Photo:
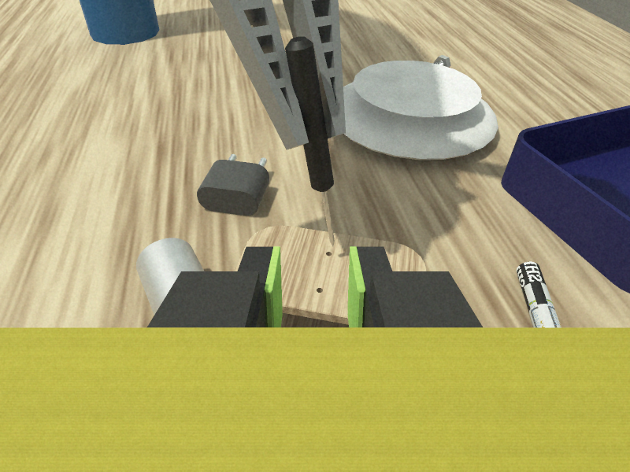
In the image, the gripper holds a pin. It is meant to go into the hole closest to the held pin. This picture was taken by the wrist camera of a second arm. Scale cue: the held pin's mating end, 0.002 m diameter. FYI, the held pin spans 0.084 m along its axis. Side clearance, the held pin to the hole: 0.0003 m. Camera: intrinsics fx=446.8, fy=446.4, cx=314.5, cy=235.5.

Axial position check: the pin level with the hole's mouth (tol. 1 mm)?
No

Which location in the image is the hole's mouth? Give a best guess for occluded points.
[328, 253]

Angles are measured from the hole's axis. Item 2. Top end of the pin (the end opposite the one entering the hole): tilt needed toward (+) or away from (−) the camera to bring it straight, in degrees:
3°

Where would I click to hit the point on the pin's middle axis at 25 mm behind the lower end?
[324, 198]

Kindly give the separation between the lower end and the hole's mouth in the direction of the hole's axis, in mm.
6.0

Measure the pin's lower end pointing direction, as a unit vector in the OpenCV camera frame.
[0.15, 0.76, 0.63]

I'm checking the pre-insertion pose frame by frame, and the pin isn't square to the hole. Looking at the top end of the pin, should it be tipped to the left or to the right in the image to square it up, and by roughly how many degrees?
To the right, about 10°

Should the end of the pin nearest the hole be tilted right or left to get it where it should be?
left

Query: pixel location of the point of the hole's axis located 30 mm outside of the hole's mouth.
[332, 199]

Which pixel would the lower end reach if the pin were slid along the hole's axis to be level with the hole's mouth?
[332, 256]

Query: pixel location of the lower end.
[333, 246]

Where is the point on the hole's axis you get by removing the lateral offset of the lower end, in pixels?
[329, 243]

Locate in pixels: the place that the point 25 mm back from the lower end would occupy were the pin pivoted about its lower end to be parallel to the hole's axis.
[336, 200]
